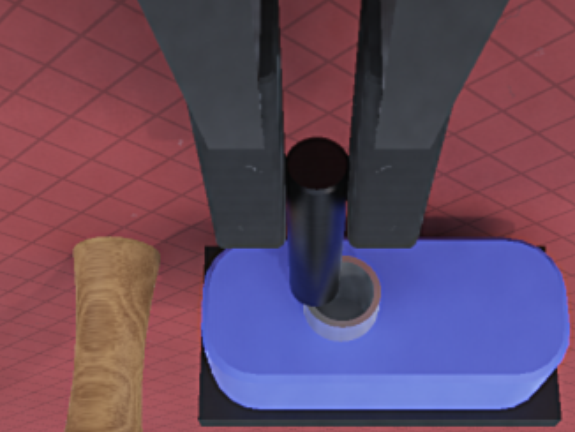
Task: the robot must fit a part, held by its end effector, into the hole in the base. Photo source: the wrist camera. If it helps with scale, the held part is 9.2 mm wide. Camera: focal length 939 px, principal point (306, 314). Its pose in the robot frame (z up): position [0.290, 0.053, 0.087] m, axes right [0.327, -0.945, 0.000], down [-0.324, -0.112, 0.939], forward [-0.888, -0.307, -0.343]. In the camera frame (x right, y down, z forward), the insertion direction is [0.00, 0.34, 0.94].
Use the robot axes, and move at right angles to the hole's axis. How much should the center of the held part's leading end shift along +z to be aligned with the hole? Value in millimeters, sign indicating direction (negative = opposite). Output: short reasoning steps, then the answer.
Move right ≈ 5.2 mm, along [0.33, -0.94, 0.06]
Move farther from the camera ≈ 0.2 mm, along [0.02, -0.06, -1.00]
z: 5.2 × 0.06 + 0.2 × -1.0 = 0.1 mm
=> +0.1
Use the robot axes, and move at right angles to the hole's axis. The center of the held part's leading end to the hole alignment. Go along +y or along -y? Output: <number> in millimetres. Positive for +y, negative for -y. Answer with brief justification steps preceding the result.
Move right ≈ 5.2 mm, along [0.33, -0.94, 0.06]
Move farther from the camera ≈ 0.2 mm, along [0.02, -0.06, -1.00]
y: 5.2 × -0.94 + 0.2 × -0.06 = -4.9 mm
=> -4.9
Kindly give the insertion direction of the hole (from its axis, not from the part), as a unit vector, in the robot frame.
[-0.95, -0.33, 0.00]
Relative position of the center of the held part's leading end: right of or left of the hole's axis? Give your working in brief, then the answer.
Tip at (314, 284), hole at (342, 290)
Gap along the axis ≈ 2.9 mm
Pushed straight in, it lands at (314, 290)
Its miss has a component of 27.6 px left
Scale that way ≈ 5.33 px/mm
Offset = 27.6 / 5.33 = 5.2 mm
=> Left
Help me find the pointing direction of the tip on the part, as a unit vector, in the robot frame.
[-0.95, -0.33, 0.00]
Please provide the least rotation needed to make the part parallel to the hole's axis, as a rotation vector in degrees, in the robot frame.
[0, 0, 0]
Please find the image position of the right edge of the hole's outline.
(374, 292)
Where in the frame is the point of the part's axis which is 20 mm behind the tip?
(315, 239)
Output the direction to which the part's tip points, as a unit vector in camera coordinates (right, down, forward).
[0.00, 0.34, 0.94]
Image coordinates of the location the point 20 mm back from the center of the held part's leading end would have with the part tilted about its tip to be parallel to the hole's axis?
(315, 239)
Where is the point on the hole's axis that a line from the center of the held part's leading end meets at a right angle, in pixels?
(342, 285)
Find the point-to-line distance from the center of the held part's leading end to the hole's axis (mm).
5.2
